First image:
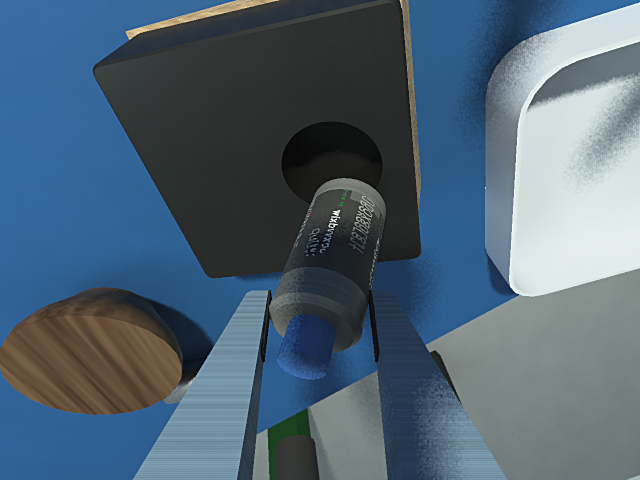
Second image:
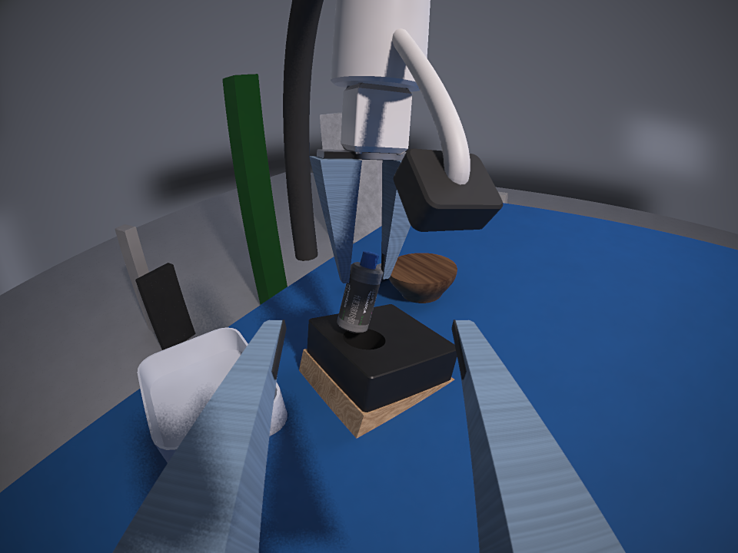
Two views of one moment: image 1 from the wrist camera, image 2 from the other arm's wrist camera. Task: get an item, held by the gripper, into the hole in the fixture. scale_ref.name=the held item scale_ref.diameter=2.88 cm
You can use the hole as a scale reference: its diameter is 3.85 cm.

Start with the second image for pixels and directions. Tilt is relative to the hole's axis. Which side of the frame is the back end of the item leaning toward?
Right
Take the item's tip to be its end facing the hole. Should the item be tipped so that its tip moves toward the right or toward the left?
Its tip should move toward the right.
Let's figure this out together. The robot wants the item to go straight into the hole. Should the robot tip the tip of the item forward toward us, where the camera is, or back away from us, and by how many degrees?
Back away from us, 6 degrees.
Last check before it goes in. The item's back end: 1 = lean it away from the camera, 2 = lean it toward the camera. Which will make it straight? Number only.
2
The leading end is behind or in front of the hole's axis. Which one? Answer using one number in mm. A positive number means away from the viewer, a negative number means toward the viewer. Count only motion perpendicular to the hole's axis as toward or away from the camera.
9
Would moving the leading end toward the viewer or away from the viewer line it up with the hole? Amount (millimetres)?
toward, 9 mm
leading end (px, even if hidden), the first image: [349, 205]
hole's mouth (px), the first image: [331, 168]
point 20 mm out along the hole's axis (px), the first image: [328, 199]
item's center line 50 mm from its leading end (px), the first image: [319, 306]
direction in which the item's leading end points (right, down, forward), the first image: [0.24, -0.68, 0.69]
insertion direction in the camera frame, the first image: [0.08, -0.66, 0.75]
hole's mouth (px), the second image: [364, 338]
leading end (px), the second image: [351, 327]
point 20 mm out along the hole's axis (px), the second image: [367, 318]
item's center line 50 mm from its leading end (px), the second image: [365, 275]
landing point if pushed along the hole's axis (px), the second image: [351, 331]
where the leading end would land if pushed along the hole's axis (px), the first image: [350, 198]
